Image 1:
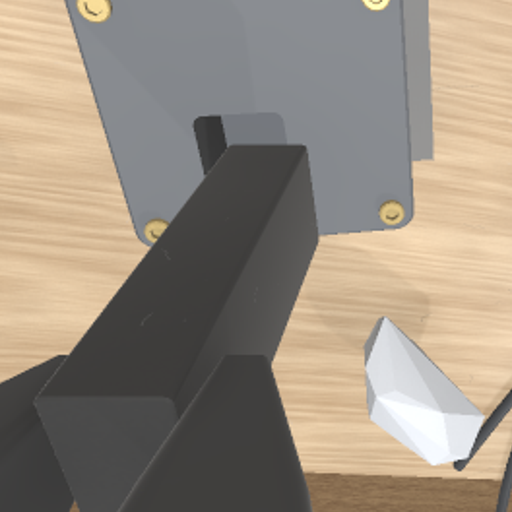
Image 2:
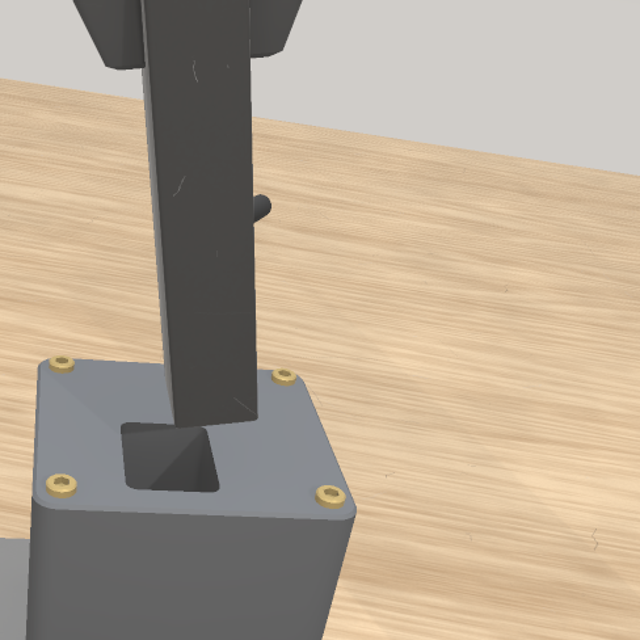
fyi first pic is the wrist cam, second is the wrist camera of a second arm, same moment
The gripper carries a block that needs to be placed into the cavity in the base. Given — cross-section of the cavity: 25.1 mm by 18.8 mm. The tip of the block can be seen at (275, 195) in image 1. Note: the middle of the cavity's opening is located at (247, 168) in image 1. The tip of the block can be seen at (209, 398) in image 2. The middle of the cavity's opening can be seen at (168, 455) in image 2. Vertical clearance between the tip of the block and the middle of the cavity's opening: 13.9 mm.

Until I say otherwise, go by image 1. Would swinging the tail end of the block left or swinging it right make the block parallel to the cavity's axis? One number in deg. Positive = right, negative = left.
+10.5
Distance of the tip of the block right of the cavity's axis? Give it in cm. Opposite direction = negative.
+0.65
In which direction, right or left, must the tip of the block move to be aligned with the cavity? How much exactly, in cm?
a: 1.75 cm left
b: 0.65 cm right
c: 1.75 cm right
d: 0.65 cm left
d
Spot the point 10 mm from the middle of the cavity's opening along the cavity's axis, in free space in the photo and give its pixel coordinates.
(243, 188)
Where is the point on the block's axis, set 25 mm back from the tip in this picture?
(243, 253)
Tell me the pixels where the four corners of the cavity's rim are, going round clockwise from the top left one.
(190, 116), (282, 111), (298, 214), (215, 221)
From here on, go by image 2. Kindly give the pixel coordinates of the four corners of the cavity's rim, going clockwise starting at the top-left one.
(119, 421), (206, 425), (221, 493), (126, 489)
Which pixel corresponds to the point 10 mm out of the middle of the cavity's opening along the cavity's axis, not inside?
(173, 413)
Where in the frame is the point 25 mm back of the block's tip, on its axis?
(203, 278)
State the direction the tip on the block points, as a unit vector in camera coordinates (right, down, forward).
[0.07, 0.85, 0.53]
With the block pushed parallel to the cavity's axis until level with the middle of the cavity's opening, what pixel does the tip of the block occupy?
(200, 457)
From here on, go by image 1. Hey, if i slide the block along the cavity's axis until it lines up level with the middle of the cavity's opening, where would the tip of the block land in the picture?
(278, 166)
